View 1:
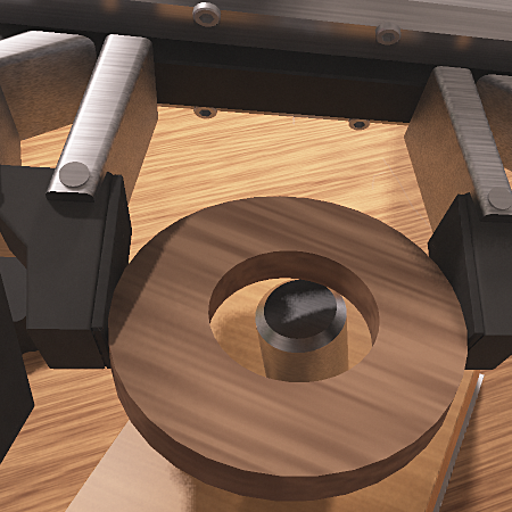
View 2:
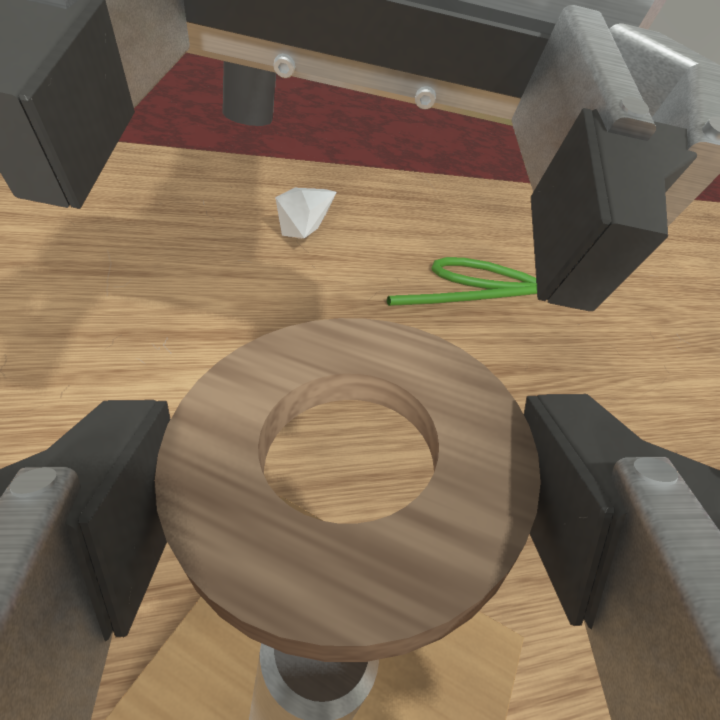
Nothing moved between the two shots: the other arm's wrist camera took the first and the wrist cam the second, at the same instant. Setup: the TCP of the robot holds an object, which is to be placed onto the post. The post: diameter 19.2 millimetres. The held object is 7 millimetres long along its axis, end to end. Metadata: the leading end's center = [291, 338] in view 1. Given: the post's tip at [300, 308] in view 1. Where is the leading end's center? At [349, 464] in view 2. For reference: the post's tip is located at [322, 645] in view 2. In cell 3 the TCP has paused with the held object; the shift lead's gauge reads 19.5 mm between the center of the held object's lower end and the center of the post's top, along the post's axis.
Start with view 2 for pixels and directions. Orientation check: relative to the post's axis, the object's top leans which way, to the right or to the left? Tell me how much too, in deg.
9° left

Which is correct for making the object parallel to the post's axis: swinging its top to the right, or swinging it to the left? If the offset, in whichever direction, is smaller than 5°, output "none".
Right

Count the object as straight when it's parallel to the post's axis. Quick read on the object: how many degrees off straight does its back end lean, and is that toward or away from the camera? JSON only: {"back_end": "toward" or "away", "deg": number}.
{"back_end": "toward", "deg": 7}

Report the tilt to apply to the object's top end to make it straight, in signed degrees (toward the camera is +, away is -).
-7°

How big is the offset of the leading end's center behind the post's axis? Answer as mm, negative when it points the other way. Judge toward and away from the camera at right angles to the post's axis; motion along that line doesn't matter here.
20.1

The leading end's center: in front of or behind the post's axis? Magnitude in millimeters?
20.1 mm behind
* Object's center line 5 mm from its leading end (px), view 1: [294, 319]
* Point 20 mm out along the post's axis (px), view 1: [293, 244]
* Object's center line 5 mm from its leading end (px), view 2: [348, 446]
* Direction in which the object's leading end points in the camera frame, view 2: [-0.01, 0.70, 0.71]
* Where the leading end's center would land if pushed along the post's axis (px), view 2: [331, 527]
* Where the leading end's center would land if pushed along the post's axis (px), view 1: [299, 397]

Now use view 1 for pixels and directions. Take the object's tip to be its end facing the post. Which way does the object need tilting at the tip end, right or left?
Right

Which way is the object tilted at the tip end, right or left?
Left
